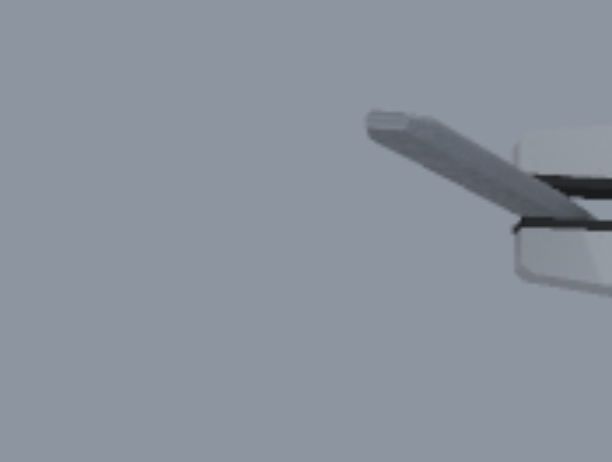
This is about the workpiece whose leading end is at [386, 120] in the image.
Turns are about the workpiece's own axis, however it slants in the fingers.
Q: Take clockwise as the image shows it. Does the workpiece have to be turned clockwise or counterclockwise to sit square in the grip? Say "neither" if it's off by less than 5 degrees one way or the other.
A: counterclockwise

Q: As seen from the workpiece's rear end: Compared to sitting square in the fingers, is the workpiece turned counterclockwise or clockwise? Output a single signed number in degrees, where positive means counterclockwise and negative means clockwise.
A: 10

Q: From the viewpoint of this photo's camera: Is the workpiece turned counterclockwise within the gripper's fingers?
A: no
